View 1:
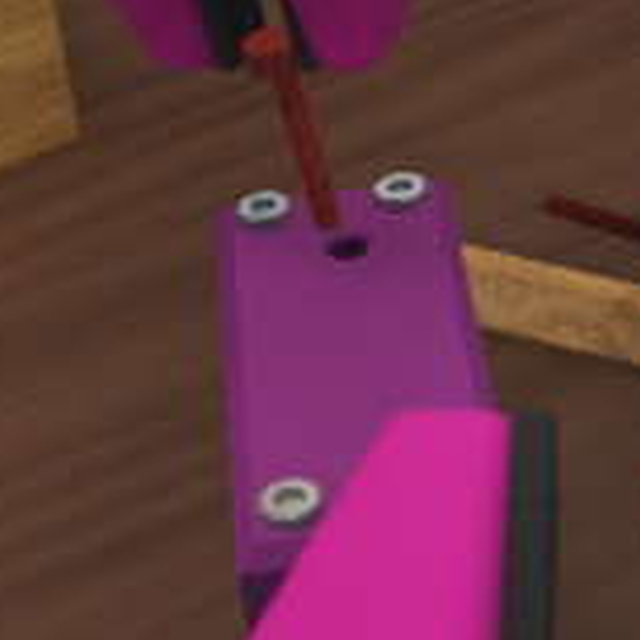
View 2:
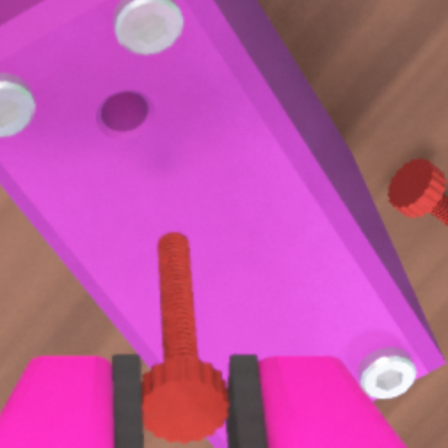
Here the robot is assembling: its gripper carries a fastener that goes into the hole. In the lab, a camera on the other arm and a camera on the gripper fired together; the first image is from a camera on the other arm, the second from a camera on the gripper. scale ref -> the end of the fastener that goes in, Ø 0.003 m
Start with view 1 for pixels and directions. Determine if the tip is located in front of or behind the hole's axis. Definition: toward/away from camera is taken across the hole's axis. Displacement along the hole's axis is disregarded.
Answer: In front
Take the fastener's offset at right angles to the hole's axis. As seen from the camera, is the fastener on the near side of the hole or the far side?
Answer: near
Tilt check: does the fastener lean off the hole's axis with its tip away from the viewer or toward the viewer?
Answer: Toward
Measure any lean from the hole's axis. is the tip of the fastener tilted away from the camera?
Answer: no
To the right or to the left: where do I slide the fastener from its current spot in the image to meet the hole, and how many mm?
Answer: To the right, 2 mm
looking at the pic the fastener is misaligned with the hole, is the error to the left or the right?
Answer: to the left
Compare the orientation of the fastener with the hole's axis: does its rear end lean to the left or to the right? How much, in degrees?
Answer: Left, 7°
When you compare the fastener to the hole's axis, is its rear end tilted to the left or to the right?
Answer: Left
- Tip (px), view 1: [329, 224]
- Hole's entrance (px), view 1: [347, 246]
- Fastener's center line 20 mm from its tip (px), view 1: [279, 52]
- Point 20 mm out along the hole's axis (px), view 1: [324, 83]
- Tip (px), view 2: [173, 243]
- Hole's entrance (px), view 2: [125, 115]
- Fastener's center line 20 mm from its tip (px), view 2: [183, 398]
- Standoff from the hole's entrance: 9 mm
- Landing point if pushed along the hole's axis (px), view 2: [157, 187]
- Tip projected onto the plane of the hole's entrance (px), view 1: [338, 293]
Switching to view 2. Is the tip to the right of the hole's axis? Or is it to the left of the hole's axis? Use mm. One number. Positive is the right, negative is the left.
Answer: 1
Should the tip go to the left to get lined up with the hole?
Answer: Yes
